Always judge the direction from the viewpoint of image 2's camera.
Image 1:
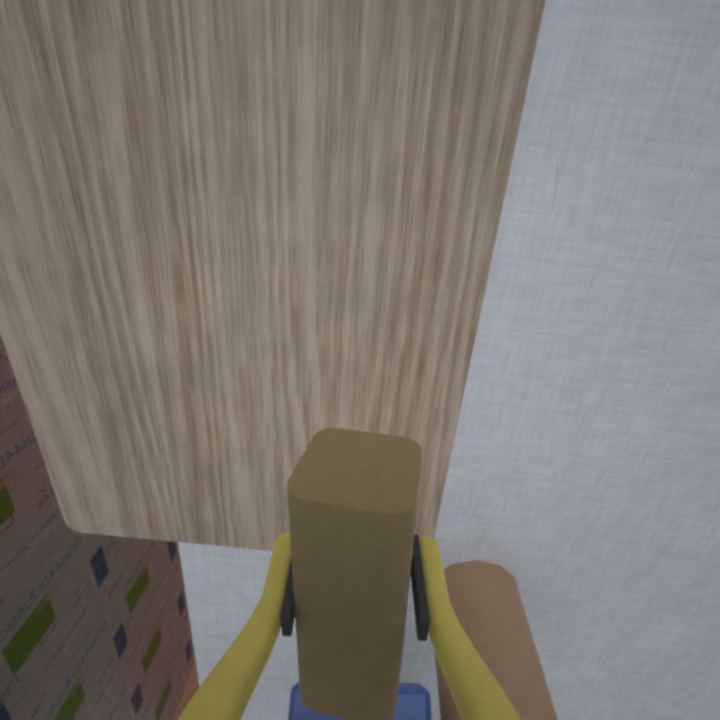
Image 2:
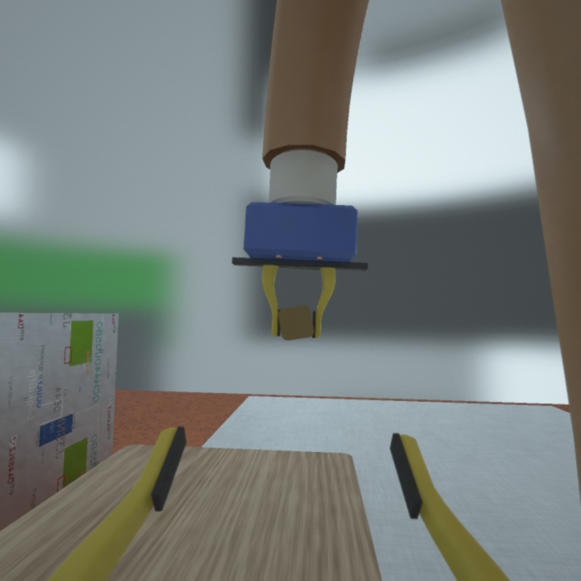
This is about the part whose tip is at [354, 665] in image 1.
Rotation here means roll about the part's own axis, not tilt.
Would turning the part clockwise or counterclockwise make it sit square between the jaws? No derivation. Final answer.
clockwise
